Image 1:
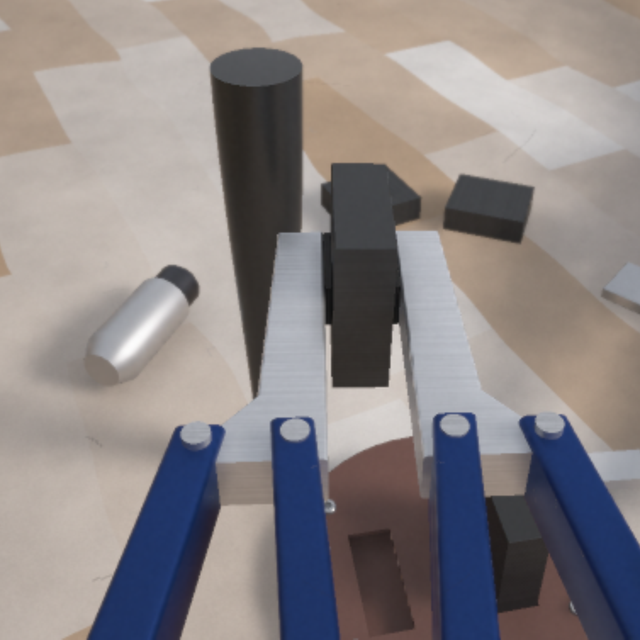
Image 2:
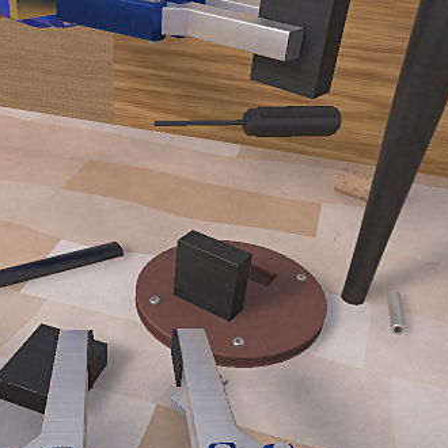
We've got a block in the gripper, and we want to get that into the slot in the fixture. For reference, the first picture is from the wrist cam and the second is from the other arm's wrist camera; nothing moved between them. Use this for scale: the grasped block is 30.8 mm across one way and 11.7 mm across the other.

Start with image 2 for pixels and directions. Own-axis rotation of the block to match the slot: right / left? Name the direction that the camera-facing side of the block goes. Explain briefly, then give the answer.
Across its leading end, its midline runs from (258, 76) to (321, 96)
Matched to the slot, that would run from (255, 77) to (324, 94)
So it's rolled about 8° left
Answer: right
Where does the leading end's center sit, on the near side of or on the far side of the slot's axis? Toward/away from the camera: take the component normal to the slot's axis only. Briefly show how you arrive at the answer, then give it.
Image 2: leading end at (288, 86), slot at (244, 269)
Image 1: leading end at (357, 338), slot at (380, 579)
Let g be the gap along the axis, d the offset away from image 2's camera, and s the offset to the right in image 2
s ≈ 5.0 mm
In image 2 it looks 75.8 mm out along the axis: 0.83 g + 0.56 d - 0.01 s = 75.8
In image 1 it looks 48.8 mm out along the axis: 0.56 g - 0.52 d + 0.65 s = 48.8
Solving: g = 87.2 mm, d = 6.3 mm
Answer: far side
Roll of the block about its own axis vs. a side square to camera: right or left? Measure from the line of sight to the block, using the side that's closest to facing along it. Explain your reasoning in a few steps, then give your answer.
Across its leading end, its midline runs from (258, 76) to (321, 96)
Square to the camera, that would run from (250, 82) to (327, 90)
So it's rolled about 32° left
Answer: left
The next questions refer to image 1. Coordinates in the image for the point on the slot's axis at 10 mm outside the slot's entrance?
(381, 557)
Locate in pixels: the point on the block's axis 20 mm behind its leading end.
(359, 264)
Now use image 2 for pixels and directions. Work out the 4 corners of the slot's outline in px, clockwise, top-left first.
(211, 263), (224, 252), (278, 275), (266, 286)
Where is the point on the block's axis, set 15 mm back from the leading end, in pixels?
(295, 46)
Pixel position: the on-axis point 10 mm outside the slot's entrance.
(247, 252)
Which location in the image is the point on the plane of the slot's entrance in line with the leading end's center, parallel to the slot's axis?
(255, 264)
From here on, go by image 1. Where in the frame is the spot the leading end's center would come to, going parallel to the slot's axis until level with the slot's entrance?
(352, 577)
